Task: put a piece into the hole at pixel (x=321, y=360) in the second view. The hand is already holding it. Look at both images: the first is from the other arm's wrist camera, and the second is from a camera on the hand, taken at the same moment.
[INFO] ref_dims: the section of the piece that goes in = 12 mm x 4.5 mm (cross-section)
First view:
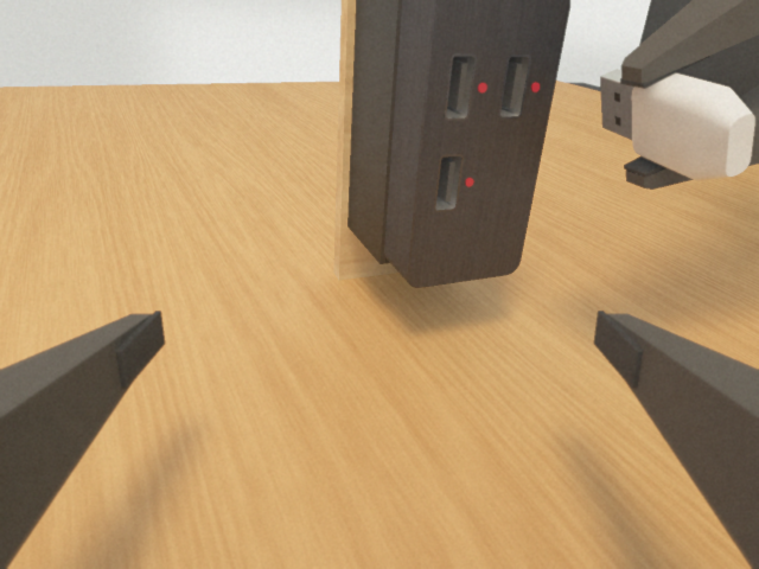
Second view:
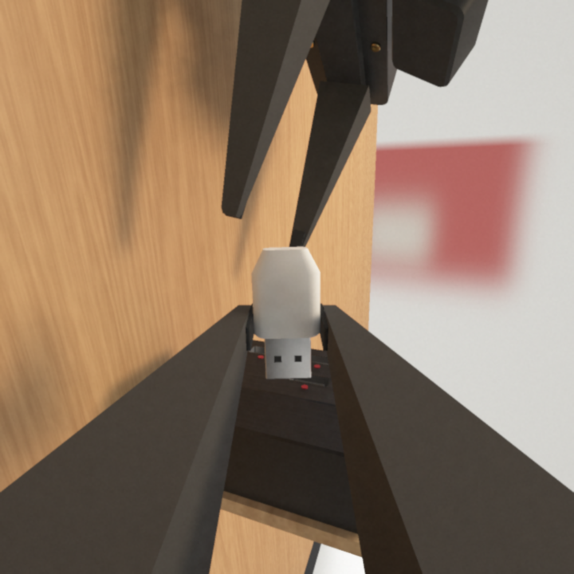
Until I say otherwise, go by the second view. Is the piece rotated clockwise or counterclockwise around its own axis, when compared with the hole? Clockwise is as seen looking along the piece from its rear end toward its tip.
counterclockwise
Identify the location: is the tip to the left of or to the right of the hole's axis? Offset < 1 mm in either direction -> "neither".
left
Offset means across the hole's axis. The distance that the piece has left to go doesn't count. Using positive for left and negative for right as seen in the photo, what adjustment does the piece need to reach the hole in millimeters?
-10 mm
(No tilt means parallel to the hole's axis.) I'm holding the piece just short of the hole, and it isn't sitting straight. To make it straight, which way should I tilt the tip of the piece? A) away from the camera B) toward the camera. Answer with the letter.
A
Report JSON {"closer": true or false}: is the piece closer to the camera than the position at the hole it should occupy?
{"closer": true}
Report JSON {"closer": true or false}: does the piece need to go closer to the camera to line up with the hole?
{"closer": false}
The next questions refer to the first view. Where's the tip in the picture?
[609, 99]
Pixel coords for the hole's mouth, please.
[460, 87]
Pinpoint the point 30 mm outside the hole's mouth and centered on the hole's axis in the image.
[544, 120]
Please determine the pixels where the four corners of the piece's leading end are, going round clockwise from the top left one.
[599, 75], [617, 68], [618, 120], [601, 128]
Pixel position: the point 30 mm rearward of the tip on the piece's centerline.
[720, 138]
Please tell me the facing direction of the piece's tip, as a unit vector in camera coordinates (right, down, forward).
[-0.34, -0.49, 0.80]
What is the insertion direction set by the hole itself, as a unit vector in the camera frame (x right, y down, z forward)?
[-0.37, -0.46, 0.80]
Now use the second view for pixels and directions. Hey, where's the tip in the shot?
[288, 375]
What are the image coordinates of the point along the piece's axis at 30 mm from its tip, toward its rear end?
[285, 265]
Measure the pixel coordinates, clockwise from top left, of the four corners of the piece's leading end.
[266, 371], [310, 370], [311, 378], [265, 379]
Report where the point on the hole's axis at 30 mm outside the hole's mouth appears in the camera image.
[322, 278]
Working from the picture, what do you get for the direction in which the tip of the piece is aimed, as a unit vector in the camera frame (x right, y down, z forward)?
[0.03, 0.97, 0.23]
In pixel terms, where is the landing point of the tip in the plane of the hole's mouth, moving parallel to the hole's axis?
[289, 409]
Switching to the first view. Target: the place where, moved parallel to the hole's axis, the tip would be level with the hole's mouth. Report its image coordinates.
[577, 89]
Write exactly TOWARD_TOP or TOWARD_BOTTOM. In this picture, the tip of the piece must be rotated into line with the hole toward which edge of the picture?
TOWARD_BOTTOM
